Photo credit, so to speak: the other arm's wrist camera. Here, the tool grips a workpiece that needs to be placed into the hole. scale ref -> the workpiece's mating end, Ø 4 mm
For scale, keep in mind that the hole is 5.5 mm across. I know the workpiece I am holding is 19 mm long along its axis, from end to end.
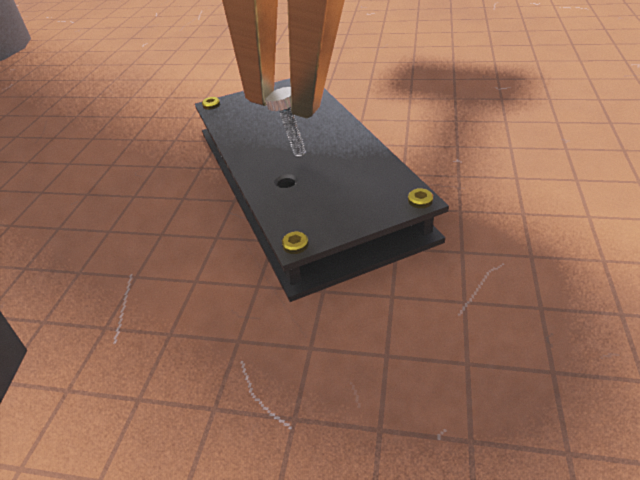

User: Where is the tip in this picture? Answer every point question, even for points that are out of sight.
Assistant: (300, 153)
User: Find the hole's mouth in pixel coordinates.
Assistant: (285, 181)
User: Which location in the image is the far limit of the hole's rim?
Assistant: (285, 175)
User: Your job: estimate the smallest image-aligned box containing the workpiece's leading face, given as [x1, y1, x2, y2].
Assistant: [293, 150, 306, 156]
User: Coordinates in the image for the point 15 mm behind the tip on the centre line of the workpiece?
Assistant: (285, 108)
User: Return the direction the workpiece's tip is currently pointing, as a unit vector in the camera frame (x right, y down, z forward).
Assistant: [0.26, 0.78, 0.57]
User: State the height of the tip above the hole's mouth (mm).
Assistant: 3 mm
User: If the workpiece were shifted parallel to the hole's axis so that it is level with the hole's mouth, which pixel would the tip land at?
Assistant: (301, 162)
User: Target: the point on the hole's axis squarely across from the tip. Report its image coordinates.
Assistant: (284, 171)
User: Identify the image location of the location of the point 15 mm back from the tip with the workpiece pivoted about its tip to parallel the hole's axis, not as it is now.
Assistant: (294, 109)
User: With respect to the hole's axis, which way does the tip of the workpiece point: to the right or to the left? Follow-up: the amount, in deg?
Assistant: Right, 10°
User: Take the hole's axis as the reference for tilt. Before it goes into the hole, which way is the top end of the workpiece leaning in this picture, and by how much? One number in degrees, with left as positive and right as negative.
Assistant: 10°
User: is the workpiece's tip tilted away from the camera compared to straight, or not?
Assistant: no
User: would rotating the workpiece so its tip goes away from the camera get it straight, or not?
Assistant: yes
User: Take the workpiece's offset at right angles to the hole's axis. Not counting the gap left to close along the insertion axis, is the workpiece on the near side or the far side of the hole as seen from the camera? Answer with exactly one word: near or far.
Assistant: far
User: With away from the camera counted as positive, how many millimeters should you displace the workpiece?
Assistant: -9 mm
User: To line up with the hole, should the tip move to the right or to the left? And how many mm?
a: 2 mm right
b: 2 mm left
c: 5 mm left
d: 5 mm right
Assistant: c
